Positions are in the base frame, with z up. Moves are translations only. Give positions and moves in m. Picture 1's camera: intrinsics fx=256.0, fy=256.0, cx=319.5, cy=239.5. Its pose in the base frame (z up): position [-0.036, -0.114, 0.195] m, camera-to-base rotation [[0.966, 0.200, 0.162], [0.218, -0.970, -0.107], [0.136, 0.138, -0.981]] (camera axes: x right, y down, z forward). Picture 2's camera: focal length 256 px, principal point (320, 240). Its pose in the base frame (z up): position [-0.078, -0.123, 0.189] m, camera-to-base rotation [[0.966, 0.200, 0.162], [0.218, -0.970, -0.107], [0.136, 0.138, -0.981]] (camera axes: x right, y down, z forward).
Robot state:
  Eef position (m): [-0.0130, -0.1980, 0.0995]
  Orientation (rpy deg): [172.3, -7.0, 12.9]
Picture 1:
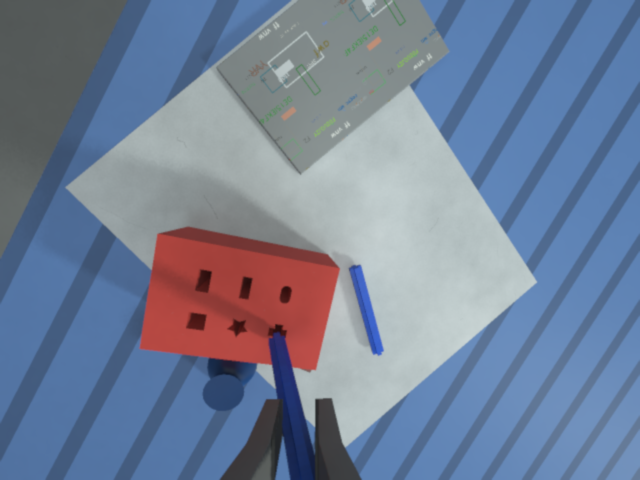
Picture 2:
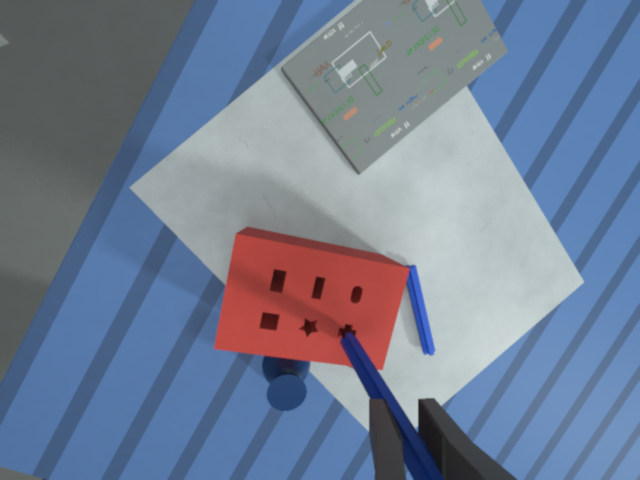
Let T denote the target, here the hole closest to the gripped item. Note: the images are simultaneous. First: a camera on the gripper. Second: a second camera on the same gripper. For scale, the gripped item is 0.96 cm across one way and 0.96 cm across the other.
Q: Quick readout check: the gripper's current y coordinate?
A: -0.1980 m
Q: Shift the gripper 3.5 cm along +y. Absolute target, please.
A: [-0.0130, -0.1630, 0.0995]
